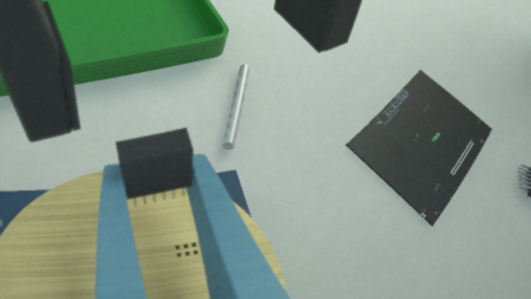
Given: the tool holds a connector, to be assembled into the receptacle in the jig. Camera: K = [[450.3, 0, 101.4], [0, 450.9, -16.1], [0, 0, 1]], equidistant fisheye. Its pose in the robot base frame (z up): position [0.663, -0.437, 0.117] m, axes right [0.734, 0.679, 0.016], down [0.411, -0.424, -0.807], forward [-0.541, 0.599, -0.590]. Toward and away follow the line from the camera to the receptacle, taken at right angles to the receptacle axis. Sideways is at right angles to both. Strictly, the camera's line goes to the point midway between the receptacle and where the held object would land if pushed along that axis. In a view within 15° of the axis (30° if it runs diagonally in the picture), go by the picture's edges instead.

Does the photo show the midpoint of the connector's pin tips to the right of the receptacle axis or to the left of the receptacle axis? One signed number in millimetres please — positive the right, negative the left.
-16.2

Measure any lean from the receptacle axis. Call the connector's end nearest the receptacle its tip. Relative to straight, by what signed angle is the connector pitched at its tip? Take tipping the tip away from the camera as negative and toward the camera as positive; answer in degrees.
-4°

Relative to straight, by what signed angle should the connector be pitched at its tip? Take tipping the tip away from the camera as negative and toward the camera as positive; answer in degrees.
+4°

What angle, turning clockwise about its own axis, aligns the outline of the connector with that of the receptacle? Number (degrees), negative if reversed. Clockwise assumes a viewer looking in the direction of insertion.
1

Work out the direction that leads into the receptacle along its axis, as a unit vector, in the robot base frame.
[0.00, 0.00, -1.00]

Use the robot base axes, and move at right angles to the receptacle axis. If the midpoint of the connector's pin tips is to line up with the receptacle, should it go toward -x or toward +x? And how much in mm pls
+x, 15.6 mm

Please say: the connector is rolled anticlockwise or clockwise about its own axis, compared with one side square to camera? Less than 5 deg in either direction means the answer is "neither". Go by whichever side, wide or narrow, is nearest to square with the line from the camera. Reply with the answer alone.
Anticlockwise

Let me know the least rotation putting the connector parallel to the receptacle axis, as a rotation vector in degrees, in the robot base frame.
[-7, 6, 0]

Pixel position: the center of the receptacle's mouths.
(199, 247)

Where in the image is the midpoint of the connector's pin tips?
(158, 195)

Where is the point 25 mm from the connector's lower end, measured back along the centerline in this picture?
(154, 147)

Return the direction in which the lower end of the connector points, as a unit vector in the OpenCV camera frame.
[0.14, 0.79, 0.59]

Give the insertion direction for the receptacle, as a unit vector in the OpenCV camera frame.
[-0.02, 0.81, 0.59]

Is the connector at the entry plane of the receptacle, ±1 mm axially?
No

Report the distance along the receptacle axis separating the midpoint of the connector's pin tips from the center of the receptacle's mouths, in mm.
22.5 mm

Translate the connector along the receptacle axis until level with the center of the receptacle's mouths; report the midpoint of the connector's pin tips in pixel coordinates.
(149, 228)

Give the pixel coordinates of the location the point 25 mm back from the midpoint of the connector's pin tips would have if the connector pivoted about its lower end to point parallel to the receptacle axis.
(171, 144)
